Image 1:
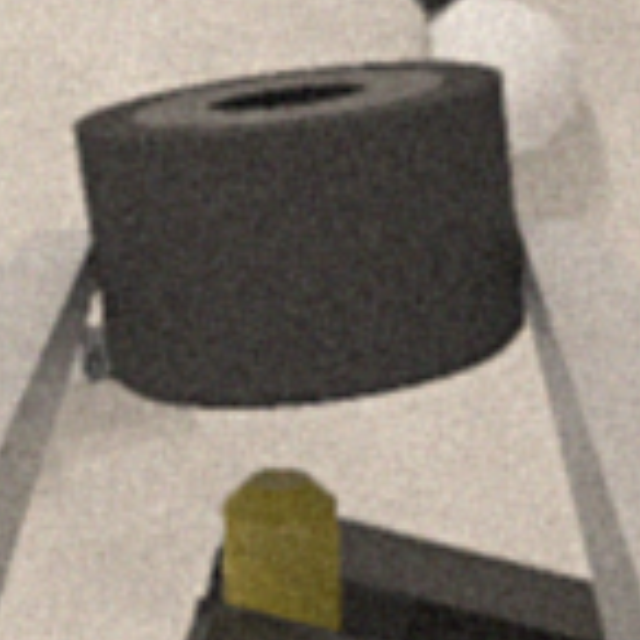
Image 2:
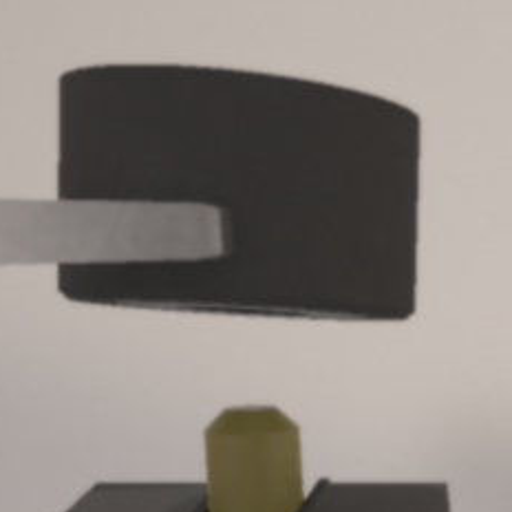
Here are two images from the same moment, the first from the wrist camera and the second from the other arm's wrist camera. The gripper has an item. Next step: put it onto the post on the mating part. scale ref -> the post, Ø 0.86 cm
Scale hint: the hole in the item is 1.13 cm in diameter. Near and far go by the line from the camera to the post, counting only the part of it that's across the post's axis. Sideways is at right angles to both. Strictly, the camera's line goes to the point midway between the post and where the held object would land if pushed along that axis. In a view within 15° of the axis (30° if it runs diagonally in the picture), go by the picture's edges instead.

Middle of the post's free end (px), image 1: (279, 478)
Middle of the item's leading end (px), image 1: (318, 352)
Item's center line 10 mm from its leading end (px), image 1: (302, 216)
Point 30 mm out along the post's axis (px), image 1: (266, 67)
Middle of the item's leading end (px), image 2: (244, 310)
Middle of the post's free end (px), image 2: (250, 407)
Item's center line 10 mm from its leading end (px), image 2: (245, 199)
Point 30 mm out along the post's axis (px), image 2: (226, 77)
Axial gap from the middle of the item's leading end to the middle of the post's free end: 9 mm
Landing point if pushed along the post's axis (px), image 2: (251, 411)
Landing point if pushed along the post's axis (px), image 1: (321, 473)

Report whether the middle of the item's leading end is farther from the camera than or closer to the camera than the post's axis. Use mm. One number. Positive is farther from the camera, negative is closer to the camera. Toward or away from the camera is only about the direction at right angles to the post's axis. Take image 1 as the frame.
1

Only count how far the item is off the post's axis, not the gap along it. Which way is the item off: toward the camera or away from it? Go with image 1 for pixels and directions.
Away from the camera, 1 mm.

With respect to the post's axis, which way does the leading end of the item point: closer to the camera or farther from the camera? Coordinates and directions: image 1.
Closer

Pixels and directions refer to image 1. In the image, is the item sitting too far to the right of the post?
Yes

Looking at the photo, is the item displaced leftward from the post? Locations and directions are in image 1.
No

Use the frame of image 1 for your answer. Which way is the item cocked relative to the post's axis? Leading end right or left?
Right

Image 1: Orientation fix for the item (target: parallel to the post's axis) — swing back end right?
Yes
